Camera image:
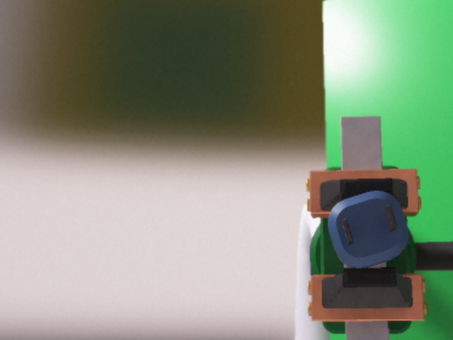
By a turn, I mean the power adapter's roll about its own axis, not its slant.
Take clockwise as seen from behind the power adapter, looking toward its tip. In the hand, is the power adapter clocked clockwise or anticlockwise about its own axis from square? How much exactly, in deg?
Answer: clockwise, 16 deg
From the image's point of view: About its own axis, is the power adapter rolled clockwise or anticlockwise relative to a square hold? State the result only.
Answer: anticlockwise
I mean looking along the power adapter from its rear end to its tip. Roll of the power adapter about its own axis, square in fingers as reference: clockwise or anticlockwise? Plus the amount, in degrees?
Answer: clockwise, 16 deg
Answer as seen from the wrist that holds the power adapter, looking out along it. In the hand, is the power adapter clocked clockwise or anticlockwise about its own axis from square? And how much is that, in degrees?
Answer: clockwise, 16 deg
